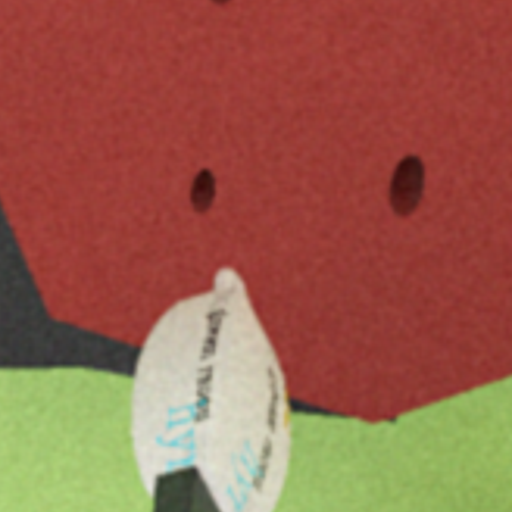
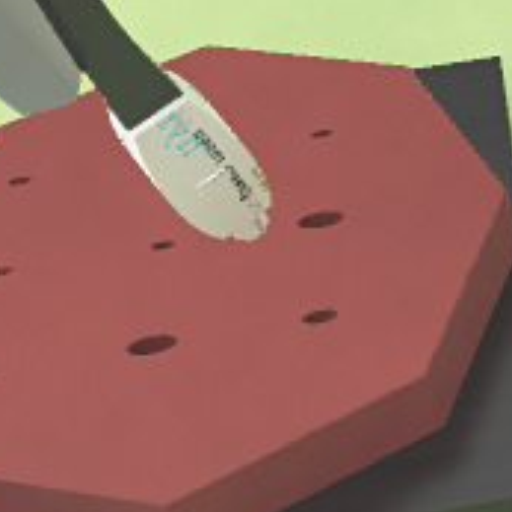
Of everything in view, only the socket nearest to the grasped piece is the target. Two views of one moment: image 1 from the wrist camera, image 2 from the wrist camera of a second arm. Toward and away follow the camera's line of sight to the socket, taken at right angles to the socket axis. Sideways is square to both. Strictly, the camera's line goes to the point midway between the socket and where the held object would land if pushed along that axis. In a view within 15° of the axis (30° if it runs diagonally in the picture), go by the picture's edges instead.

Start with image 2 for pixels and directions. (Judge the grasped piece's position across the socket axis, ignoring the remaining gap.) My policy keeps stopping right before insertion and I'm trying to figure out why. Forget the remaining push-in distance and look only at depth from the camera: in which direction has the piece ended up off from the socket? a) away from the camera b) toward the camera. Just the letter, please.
b

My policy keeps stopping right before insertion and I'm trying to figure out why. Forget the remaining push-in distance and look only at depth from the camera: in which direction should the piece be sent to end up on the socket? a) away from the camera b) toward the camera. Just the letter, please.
a

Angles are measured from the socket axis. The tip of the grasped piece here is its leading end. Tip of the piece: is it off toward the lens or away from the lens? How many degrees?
Away from the lens, 18°

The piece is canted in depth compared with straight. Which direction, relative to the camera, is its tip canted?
Away from the camera

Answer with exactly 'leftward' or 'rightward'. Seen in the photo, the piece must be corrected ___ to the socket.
rightward

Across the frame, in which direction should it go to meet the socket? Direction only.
right

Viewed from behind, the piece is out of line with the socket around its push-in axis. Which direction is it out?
Counterclockwise

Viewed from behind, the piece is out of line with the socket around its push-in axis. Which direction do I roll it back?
Clockwise

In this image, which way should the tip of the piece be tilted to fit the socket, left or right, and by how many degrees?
Left, 7 degrees

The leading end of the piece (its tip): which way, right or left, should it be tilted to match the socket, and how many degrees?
Left, 7°
